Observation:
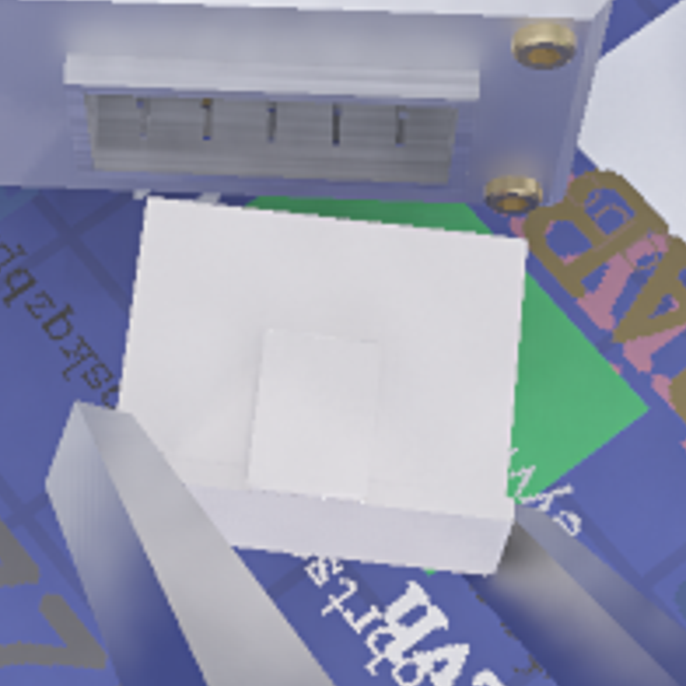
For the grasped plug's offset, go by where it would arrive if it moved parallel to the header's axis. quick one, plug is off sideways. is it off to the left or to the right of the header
to the right

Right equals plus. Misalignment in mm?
6.1 mm

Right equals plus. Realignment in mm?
-6.1 mm

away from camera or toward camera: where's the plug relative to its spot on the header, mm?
toward camera, 3.0 mm

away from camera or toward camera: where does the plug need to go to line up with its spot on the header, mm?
away from camera, 3.0 mm

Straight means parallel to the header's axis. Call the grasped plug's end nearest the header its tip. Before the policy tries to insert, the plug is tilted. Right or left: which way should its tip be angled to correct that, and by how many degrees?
Left, 4 degrees

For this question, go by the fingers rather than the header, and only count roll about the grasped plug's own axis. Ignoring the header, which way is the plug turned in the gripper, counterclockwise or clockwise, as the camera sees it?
It's turned counterclockwise in the gripper.
